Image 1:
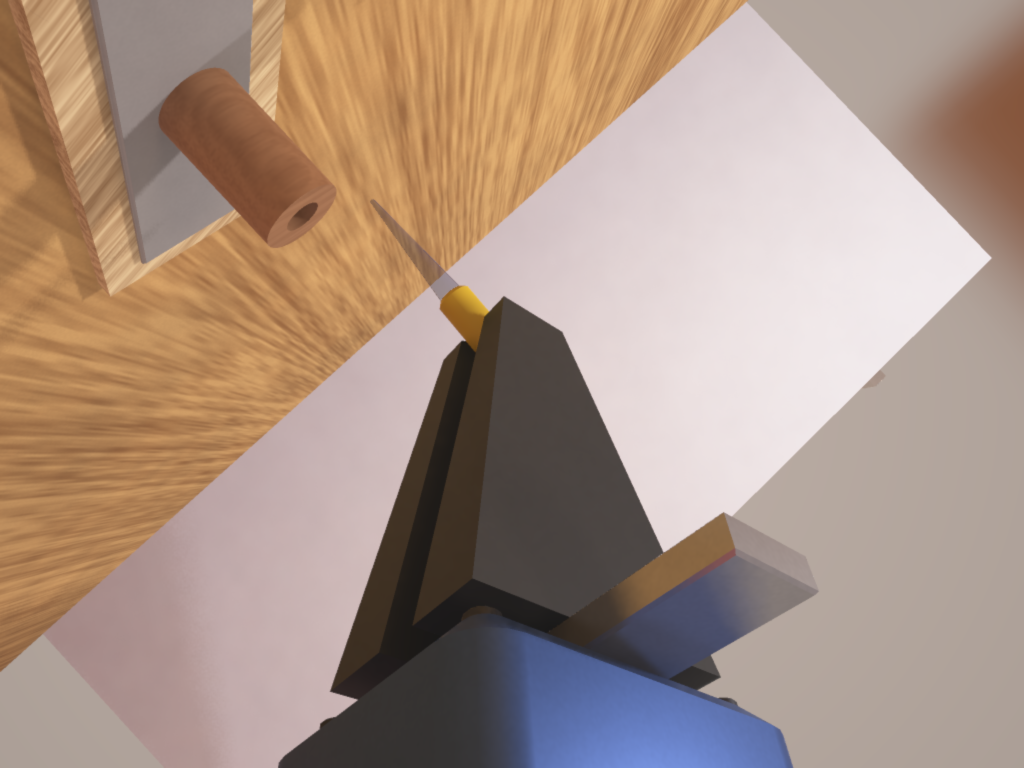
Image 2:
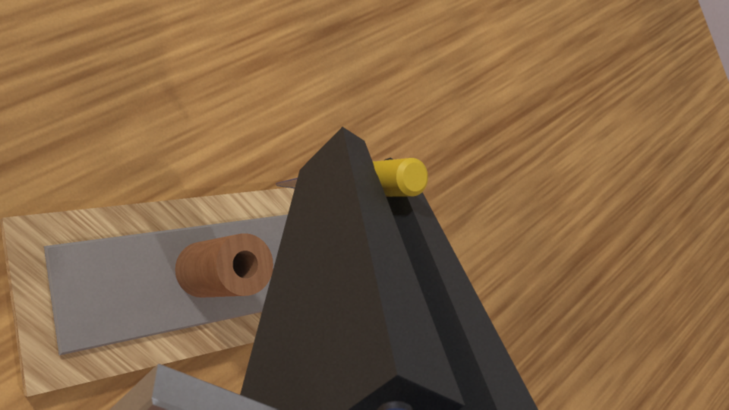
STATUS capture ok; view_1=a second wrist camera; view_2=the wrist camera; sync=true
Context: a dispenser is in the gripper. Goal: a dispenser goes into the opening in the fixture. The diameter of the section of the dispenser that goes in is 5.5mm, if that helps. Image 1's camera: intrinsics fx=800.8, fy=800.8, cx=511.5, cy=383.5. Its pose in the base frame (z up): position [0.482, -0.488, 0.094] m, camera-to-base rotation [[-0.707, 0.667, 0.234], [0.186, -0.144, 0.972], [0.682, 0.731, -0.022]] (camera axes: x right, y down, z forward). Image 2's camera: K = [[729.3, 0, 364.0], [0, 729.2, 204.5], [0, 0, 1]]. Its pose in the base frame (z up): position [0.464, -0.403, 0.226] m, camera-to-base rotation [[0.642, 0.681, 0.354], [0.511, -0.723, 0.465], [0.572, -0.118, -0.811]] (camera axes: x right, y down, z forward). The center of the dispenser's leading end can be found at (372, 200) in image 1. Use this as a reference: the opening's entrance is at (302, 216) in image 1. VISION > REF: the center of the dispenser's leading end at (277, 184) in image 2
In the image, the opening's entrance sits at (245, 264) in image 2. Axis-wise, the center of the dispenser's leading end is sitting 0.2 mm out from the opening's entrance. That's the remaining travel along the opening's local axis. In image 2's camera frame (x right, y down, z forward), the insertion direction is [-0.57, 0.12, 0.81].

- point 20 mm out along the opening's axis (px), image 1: (370, 289)
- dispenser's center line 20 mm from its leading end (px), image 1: (426, 265)
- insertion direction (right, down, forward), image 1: [-0.68, -0.73, 0.02]
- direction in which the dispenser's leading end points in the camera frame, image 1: [-0.63, -0.76, 0.16]
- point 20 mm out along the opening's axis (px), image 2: (279, 260)
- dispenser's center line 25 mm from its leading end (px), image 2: (315, 182)
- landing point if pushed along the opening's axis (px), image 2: (277, 184)
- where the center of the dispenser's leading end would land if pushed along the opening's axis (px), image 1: (371, 199)

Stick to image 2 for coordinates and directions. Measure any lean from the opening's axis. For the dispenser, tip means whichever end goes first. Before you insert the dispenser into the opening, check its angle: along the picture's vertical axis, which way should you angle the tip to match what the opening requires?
Down

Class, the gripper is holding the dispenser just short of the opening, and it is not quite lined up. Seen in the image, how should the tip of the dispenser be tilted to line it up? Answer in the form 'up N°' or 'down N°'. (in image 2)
down 6°

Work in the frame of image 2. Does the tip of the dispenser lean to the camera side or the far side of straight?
It leans to the far side, by 6°.

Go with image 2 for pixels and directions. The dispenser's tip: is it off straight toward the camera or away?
Away, by 6°.

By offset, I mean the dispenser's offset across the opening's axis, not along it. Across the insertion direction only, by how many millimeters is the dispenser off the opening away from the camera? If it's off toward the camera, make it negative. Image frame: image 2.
+15.3 mm
